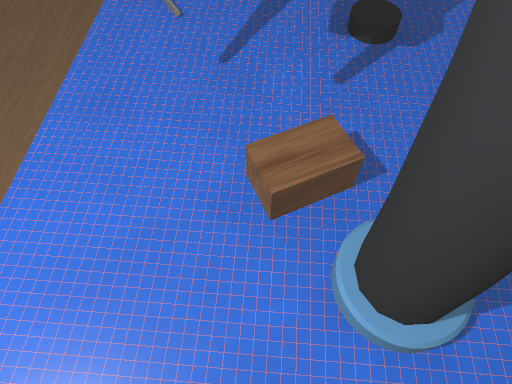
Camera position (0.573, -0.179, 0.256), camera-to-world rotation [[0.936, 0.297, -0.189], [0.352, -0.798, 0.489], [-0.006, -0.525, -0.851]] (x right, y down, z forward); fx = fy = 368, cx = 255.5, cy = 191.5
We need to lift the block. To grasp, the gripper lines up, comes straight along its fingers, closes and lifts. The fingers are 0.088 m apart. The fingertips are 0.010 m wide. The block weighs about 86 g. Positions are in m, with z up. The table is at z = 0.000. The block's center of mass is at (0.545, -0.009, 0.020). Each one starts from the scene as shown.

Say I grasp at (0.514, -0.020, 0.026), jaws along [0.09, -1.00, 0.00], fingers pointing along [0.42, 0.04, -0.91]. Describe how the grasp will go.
It slips out as the fingers close.

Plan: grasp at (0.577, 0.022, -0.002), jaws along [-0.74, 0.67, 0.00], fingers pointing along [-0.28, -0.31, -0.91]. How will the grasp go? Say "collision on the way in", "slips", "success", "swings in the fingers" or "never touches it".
collision on the way in

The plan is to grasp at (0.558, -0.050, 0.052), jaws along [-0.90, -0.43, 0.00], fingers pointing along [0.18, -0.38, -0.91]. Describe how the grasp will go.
The fingers miss it, and close on air.

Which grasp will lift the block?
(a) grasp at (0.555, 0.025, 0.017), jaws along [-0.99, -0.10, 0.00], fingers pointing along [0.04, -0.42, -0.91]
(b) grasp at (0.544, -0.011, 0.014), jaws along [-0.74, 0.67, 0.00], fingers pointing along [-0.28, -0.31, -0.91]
(b)

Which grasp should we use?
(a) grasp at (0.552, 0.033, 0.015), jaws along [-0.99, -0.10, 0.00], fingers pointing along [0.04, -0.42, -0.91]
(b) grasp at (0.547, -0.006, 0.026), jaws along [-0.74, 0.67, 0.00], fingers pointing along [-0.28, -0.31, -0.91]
(b)

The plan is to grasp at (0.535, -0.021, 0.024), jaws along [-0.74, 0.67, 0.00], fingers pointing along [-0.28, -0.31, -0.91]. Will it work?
Yes.

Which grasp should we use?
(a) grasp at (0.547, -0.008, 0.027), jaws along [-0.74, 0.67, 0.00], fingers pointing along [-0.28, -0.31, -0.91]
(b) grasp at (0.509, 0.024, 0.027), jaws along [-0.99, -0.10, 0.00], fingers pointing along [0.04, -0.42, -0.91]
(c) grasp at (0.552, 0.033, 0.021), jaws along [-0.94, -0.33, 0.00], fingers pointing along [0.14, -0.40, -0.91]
(a)
